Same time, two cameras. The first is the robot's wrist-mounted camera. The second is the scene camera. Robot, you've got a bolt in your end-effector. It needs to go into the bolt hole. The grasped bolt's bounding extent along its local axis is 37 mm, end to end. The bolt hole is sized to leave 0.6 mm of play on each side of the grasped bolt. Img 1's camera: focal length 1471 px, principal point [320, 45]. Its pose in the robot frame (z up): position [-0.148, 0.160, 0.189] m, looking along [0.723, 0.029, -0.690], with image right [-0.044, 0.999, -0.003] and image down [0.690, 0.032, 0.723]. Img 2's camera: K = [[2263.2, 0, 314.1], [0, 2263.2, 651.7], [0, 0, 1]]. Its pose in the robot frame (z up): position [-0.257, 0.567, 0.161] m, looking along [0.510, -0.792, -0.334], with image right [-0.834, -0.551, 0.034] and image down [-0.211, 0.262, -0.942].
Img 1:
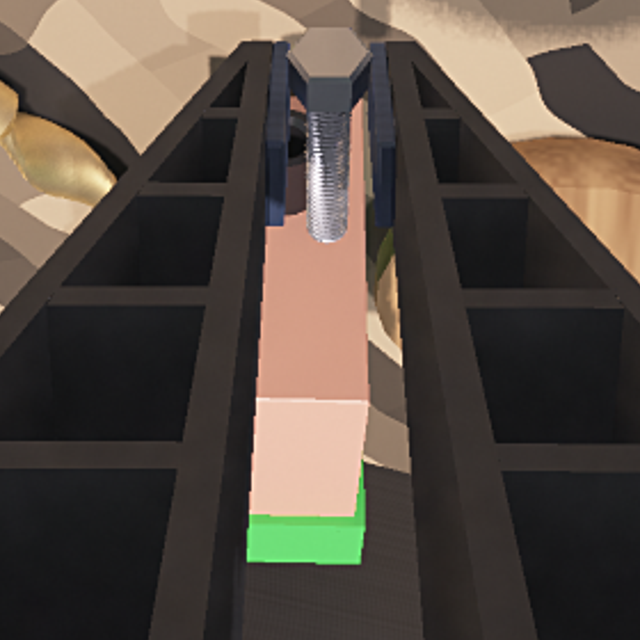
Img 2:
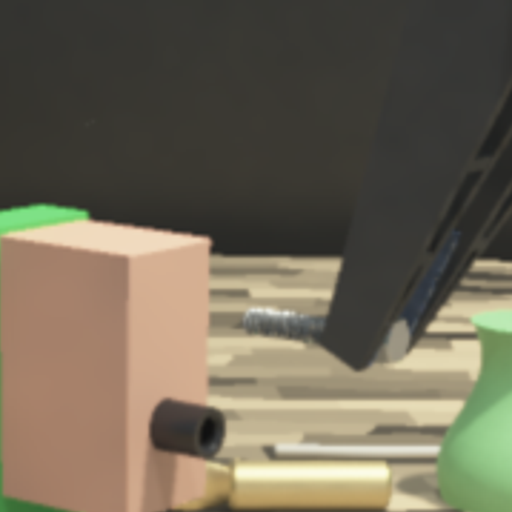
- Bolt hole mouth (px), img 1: [285, 137]
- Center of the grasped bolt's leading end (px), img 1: [326, 226]
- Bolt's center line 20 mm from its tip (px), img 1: [328, 137]
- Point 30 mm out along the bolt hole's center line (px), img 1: [290, 5]
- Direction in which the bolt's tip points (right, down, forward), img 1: [-0.01, 0.67, 0.74]
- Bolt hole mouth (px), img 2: [210, 433]
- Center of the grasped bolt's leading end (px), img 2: [250, 321]
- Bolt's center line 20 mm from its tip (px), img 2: [329, 332]
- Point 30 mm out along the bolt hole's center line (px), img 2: [321, 455]
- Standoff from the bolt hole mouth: 14 mm
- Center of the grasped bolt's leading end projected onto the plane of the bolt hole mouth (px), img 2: [196, 312]
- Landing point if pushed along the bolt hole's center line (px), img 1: [322, 284]
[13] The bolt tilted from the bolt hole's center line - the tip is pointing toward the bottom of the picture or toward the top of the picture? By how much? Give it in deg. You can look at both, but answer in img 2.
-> 2° down
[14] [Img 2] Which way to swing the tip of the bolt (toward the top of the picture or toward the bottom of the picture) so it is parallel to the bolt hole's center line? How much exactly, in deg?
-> 2° up
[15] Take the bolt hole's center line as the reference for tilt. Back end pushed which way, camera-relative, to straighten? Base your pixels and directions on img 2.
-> Toward the camera.
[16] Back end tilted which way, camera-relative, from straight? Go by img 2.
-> Away from the camera.
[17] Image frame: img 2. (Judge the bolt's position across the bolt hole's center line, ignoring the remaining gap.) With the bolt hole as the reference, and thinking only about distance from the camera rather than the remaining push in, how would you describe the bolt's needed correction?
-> Further from the camera
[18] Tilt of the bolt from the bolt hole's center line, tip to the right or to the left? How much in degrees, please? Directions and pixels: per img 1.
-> 2° right
